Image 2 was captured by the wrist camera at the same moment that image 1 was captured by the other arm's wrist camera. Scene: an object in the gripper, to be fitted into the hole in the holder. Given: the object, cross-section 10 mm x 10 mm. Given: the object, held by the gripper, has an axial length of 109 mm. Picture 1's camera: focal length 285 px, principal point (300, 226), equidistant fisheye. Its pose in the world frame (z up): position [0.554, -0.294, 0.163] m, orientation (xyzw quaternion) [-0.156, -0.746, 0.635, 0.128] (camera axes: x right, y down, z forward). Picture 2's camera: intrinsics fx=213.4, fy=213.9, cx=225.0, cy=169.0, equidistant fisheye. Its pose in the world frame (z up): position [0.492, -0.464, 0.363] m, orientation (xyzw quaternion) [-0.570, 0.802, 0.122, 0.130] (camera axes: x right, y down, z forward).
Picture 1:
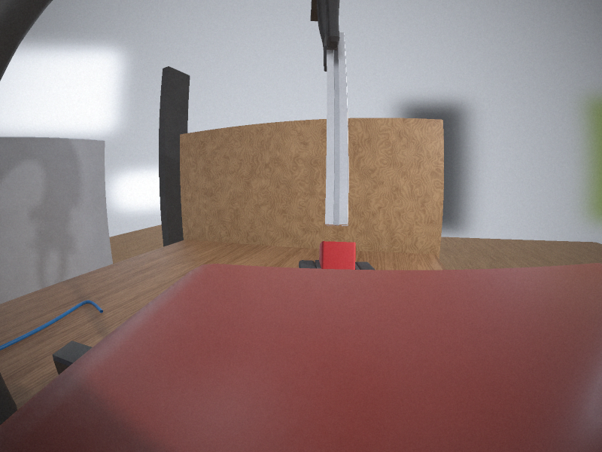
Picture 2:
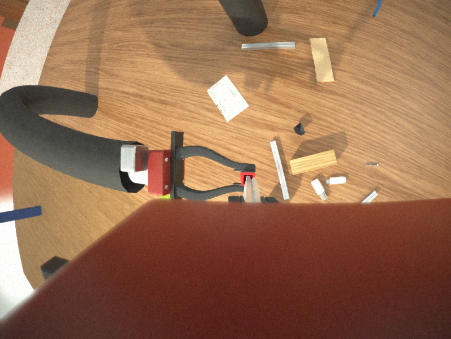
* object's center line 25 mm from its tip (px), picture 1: (337, 172)
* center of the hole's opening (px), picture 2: (248, 179)
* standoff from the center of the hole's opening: 8.4 mm
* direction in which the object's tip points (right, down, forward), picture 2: [0.11, -0.11, 0.99]
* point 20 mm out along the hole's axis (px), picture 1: (337, 200)
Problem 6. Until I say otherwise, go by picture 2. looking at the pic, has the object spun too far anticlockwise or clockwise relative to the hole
clockwise
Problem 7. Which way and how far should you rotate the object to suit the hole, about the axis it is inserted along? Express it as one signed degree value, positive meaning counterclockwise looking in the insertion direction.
+12°
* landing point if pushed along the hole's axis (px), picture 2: (249, 179)
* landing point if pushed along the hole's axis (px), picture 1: (336, 243)
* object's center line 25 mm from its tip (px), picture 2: (250, 185)
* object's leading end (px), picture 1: (336, 225)
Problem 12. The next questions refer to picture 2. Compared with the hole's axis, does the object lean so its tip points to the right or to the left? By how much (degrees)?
4 deg right
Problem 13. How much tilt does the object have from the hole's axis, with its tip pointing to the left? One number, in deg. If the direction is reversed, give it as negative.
-4
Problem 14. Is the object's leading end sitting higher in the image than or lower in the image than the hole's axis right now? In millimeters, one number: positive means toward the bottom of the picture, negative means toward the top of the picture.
0.1
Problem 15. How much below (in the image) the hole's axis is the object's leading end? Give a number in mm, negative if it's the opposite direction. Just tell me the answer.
0.1
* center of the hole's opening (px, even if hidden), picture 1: (336, 243)
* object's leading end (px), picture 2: (250, 181)
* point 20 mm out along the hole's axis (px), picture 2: (249, 182)
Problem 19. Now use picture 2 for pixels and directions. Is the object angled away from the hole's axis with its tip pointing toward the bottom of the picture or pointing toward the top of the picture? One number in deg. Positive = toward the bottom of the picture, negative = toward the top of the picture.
0
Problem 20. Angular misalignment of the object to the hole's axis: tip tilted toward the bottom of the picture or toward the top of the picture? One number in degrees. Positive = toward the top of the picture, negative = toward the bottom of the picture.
0
